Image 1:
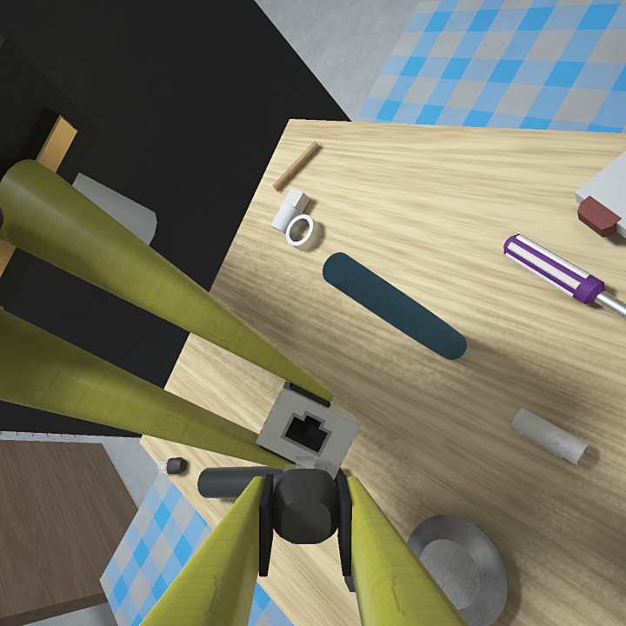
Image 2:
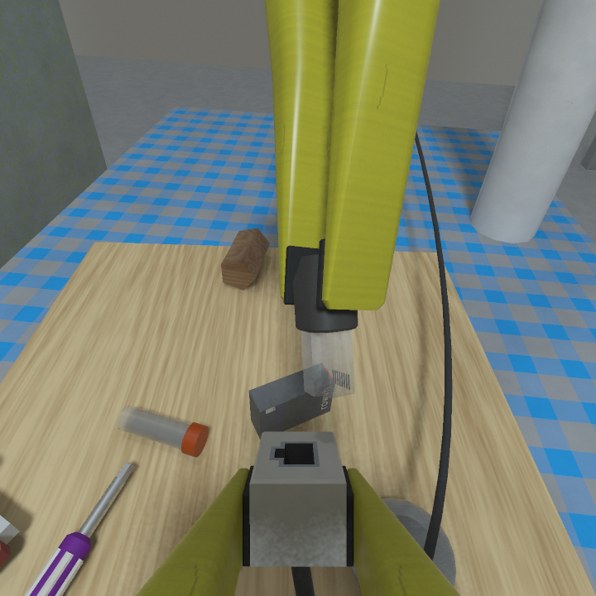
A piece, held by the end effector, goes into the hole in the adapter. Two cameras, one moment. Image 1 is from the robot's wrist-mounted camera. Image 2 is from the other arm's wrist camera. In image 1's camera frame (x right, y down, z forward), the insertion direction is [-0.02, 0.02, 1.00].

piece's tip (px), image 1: [304, 476]
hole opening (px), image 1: [306, 434]
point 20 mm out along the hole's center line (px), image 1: [306, 454]
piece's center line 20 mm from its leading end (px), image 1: [305, 501]
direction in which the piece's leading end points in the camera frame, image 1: [-0.03, 0.08, 1.00]
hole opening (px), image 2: [298, 453]
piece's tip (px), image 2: [329, 390]
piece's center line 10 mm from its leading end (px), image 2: [327, 349]
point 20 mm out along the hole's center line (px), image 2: [298, 367]
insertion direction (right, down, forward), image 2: [0.00, 1.00, 0.04]
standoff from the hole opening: 13.8 mm
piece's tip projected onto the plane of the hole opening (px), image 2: [329, 447]
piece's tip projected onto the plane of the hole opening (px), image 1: [304, 460]
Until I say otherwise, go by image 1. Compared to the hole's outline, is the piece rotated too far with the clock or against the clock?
against
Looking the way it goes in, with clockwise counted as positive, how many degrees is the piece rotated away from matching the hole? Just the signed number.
-26.2
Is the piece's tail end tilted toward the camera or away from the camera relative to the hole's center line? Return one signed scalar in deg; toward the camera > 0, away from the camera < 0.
+3.5
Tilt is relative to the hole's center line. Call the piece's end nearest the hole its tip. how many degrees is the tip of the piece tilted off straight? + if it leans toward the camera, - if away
-3.5°
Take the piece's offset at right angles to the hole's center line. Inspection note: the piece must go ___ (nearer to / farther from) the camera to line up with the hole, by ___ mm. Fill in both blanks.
Nearer to, 8.0 mm
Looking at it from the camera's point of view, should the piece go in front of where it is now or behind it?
front
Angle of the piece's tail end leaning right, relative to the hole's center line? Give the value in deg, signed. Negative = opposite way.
+0.5
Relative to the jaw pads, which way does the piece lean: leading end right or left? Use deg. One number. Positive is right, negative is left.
-0.8
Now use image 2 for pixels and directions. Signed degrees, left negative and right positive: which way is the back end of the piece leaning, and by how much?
-3.3°
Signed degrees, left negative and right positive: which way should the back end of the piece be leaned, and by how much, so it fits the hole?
+3.3°
